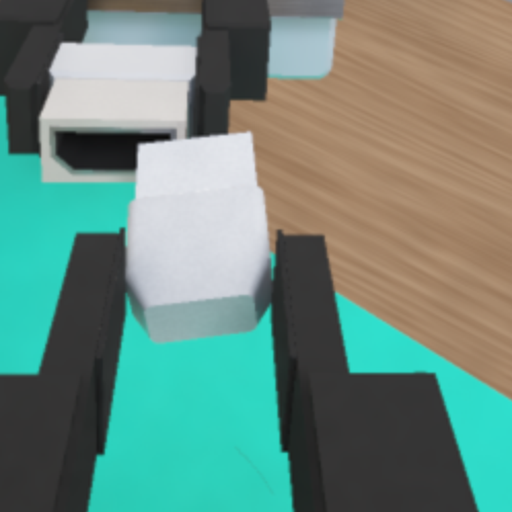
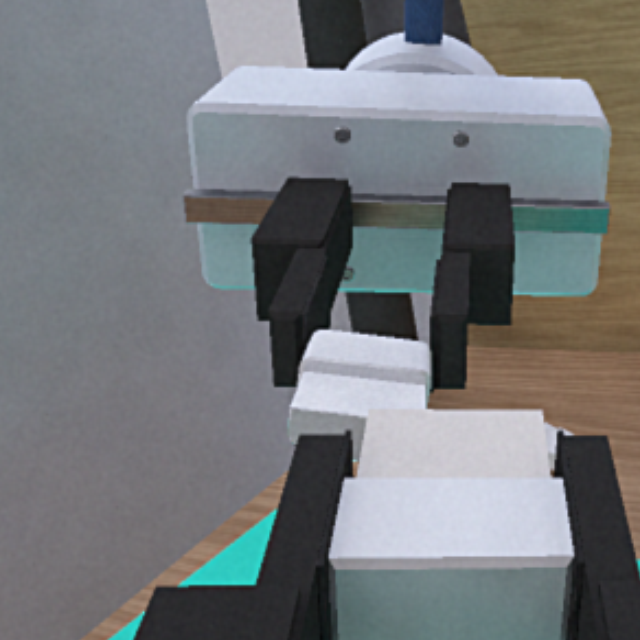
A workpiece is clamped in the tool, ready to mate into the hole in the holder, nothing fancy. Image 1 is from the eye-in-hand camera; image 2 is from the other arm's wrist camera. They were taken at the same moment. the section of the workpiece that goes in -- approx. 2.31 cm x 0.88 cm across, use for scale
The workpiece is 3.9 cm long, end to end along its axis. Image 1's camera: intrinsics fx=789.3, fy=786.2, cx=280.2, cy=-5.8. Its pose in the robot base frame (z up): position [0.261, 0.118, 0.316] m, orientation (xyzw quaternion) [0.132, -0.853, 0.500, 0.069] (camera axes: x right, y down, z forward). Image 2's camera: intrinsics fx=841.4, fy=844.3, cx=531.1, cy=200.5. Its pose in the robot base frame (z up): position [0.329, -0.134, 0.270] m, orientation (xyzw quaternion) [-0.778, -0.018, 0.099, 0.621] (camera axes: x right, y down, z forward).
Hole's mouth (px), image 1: (113, 151)
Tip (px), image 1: (197, 152)
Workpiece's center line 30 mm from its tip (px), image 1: (200, 273)
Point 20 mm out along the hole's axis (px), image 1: (100, 209)
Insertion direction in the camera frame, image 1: [-0.08, -0.35, 0.93]
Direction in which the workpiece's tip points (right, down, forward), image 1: [-0.11, -0.55, 0.83]
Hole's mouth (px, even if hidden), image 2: (455, 446)
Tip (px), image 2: (354, 438)
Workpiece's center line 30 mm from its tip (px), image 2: (367, 373)
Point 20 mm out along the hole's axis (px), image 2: (456, 379)
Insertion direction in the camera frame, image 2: [0.07, 0.38, -0.92]
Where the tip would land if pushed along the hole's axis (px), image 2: (353, 442)
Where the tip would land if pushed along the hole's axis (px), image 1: (197, 149)
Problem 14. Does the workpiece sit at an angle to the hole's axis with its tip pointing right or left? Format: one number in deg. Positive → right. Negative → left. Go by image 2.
1
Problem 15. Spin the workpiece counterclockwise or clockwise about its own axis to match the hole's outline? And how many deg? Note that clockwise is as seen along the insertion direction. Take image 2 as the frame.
Clockwise, 8°
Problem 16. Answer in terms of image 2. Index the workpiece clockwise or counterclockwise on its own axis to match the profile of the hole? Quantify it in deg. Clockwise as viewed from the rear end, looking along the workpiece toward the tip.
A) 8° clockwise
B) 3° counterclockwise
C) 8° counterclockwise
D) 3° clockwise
A
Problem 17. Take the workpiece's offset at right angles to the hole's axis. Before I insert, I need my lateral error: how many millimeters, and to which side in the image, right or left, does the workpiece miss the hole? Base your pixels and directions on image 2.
17.4 mm, left
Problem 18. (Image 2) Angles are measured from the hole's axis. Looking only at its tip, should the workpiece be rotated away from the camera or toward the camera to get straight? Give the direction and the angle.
Away from the camera, 13°
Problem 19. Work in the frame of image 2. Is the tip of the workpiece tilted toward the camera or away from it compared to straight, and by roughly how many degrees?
Toward the camera, 13°
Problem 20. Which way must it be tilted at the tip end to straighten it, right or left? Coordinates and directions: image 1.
right
